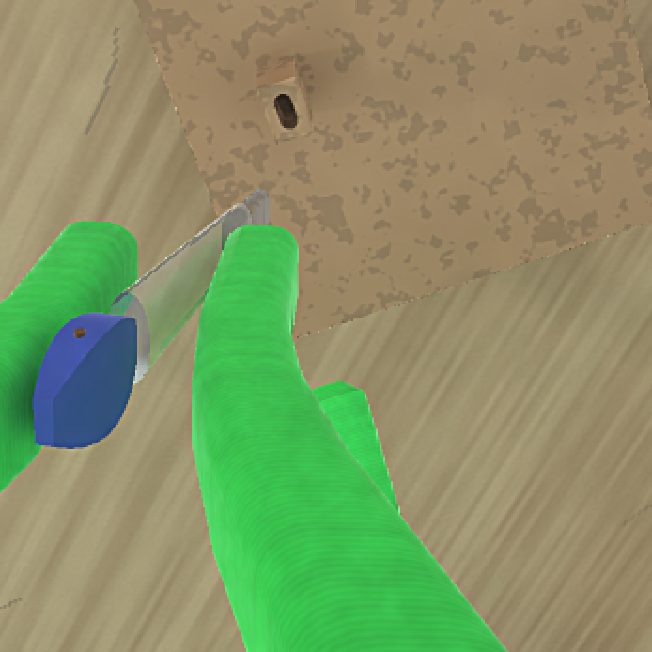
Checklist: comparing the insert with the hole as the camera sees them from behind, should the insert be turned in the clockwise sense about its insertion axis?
No
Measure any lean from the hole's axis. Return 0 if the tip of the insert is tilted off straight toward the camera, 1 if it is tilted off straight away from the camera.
1
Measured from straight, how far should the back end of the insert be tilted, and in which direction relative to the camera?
5°, away from the camera
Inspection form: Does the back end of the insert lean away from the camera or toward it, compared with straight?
The back end leans 5° toward the camera.
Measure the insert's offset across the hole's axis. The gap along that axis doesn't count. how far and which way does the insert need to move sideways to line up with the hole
3 mm right
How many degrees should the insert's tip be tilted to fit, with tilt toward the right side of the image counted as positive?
-18°
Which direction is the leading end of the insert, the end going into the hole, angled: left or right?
right
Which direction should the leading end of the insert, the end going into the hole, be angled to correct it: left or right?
left
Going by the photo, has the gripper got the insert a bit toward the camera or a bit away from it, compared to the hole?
A bit away from the camera, 6 mm.
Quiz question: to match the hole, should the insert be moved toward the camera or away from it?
Toward it
